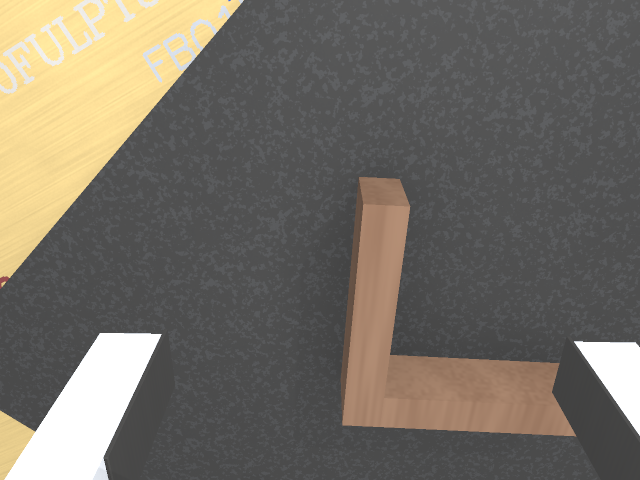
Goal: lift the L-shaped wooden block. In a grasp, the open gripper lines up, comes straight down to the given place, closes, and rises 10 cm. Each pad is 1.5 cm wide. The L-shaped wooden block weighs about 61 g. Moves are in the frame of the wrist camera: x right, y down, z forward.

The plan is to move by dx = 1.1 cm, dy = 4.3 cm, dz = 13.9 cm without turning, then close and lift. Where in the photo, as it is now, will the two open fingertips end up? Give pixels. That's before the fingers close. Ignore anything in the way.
(275, 382) and (450, 386)

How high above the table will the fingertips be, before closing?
0.6 cm

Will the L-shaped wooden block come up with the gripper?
No.

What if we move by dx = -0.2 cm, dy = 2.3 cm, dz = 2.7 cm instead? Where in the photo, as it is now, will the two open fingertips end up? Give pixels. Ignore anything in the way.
(192, 417) and (505, 423)

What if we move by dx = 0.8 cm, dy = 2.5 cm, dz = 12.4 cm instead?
(266, 351) and (453, 355)

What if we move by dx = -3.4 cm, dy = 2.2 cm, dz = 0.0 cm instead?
(18, 458) and (405, 465)

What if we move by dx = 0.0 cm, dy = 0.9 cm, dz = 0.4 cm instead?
(176, 393) and (550, 400)

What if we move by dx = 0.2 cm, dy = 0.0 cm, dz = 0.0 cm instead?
(179, 357) and (566, 364)
